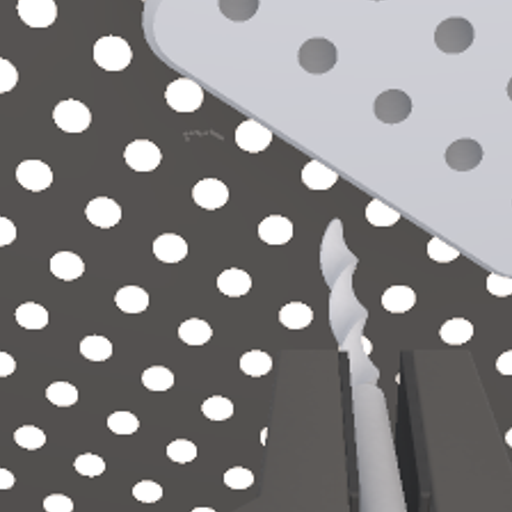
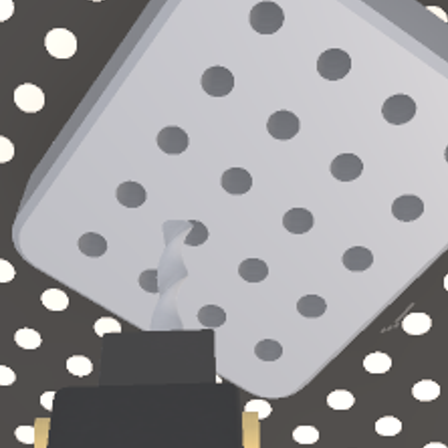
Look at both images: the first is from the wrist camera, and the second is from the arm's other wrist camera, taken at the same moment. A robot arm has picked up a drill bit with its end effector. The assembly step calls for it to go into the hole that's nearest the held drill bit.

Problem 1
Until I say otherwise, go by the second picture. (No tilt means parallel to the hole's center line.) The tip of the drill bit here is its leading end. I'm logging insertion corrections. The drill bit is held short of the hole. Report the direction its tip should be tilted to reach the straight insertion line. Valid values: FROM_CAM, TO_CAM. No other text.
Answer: FROM_CAM
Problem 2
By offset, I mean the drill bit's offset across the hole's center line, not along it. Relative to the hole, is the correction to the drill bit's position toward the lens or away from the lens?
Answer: Toward the lens
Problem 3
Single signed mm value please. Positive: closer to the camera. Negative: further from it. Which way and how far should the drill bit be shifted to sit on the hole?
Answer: 1.4
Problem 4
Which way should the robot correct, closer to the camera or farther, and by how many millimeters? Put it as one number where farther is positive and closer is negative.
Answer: -1.4 mm
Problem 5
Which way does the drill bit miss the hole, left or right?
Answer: left
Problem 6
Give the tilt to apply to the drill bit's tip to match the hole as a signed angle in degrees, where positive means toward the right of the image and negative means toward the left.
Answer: +2.6°
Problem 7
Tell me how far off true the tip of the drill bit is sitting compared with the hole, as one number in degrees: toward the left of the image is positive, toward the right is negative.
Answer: 2.6°
